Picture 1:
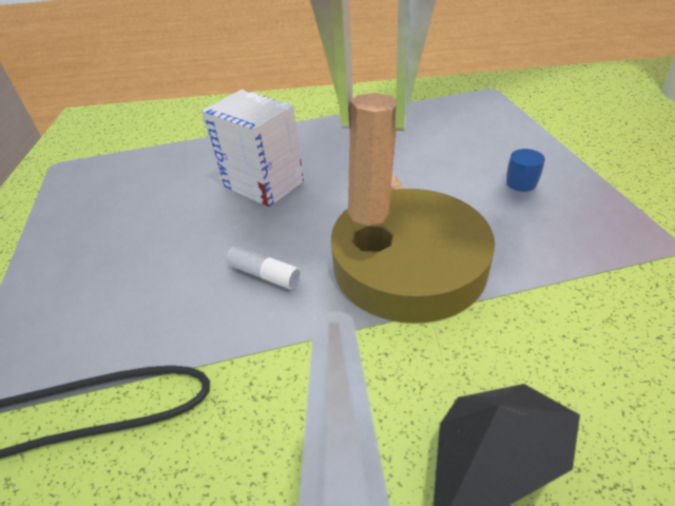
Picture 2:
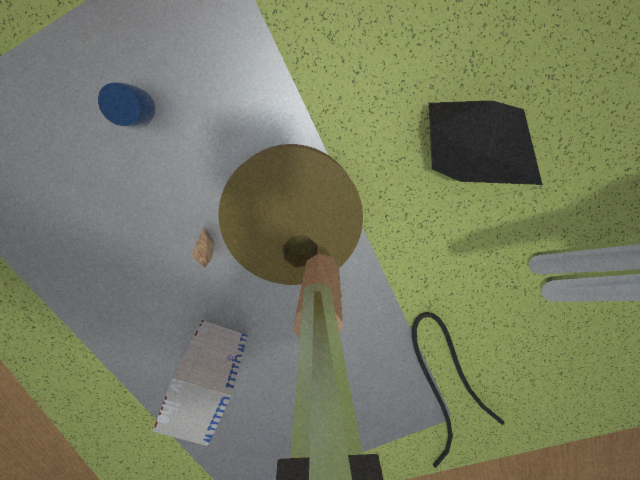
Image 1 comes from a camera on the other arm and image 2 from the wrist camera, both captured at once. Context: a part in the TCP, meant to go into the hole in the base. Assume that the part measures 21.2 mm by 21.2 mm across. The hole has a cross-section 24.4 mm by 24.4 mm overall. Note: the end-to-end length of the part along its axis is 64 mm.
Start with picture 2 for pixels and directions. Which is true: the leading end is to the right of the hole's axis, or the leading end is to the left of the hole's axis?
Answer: right
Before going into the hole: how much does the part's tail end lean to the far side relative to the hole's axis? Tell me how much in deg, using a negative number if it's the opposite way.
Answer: -3
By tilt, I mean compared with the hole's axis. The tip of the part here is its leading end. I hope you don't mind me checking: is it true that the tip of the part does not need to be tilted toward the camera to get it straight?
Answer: No
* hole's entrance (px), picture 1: (372, 237)
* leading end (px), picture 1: (368, 213)
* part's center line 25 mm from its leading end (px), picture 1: (370, 174)
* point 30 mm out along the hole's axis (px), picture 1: (371, 199)
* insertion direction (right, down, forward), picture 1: [0.06, 0.73, 0.68]
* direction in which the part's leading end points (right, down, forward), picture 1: [-0.01, 0.76, 0.64]
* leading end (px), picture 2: (321, 270)
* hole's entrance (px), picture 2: (300, 252)
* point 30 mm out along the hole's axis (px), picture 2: (299, 270)
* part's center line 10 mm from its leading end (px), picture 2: (321, 276)
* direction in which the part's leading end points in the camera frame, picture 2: [0.03, -0.30, 0.95]
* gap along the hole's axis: 30.7 mm
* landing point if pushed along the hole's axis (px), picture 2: (319, 251)
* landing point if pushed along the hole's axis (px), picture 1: (368, 253)
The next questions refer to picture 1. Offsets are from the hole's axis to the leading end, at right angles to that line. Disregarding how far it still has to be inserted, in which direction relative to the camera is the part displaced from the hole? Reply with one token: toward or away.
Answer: toward
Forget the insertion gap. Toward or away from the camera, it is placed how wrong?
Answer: Too much toward the camera
